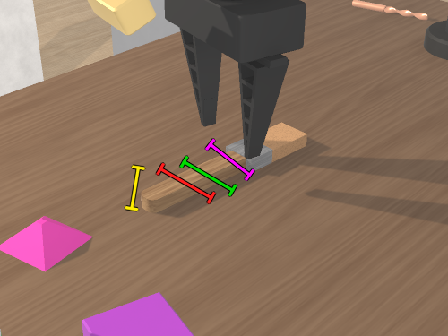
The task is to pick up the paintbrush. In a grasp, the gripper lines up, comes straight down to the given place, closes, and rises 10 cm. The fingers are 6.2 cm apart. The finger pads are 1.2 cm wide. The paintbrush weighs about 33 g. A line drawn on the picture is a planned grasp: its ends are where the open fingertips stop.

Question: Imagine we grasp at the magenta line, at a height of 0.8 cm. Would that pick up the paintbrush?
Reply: Yes
